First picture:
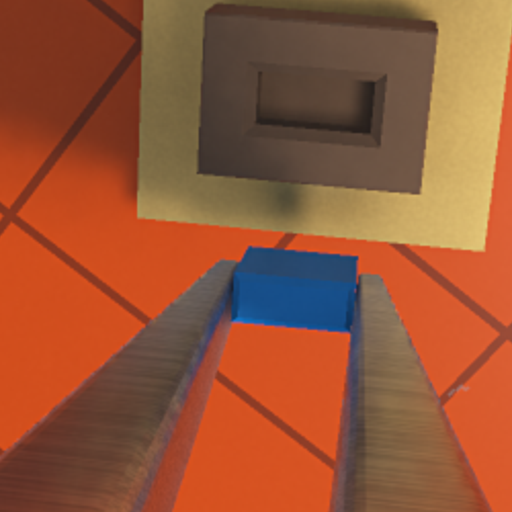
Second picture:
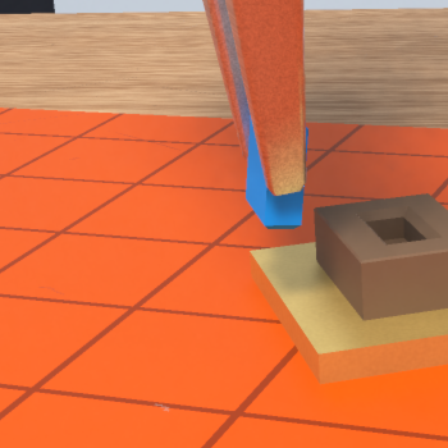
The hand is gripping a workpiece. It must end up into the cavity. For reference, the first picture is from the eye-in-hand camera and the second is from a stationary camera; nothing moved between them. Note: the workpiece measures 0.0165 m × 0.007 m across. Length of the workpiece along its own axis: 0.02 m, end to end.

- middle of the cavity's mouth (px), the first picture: (313,105)
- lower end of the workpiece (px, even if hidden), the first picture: (301,272)
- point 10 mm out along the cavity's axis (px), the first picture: (308,118)
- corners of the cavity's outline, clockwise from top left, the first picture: (257,73), (375,83), (370,136), (253,126)
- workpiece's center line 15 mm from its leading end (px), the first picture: (295,295)
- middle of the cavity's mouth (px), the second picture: (397,224)
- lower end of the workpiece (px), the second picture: (272,216)
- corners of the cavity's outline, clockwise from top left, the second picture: (364,214), (403,209), (431,235), (391,241)
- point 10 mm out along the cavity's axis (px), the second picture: (396,175)
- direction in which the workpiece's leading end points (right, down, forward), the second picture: [-0.09, 0.92, 0.38]
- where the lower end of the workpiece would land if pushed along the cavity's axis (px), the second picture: (274,241)
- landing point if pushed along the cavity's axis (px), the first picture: (304,261)

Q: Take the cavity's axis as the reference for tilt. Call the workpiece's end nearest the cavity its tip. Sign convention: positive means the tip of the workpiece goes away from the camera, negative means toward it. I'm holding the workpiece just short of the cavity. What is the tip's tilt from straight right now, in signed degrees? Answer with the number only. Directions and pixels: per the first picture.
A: 7.3

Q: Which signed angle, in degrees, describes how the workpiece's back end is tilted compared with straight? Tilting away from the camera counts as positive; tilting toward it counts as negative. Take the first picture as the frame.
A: -7.3°

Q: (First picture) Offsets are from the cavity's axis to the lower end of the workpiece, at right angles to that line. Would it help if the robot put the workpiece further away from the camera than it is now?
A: No

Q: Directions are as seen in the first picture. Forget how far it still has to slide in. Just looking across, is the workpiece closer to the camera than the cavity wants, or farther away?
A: farther away
